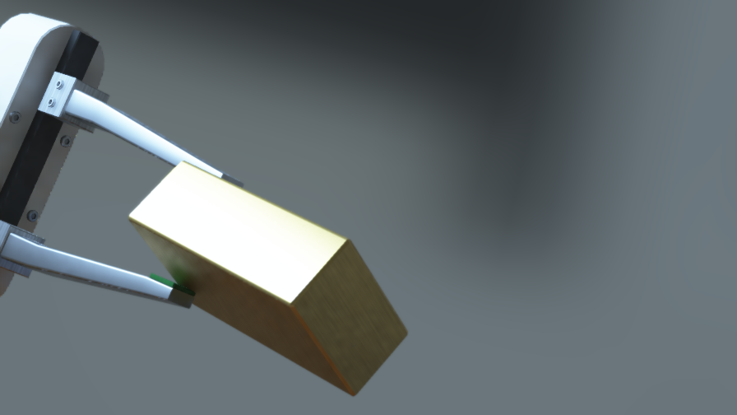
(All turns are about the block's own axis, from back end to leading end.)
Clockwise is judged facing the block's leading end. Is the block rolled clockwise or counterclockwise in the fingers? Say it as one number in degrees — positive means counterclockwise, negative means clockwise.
-23
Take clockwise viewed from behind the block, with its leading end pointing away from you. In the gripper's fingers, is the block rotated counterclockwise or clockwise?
counterclockwise
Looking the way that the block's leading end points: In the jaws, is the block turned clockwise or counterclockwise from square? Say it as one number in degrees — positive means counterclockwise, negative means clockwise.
23
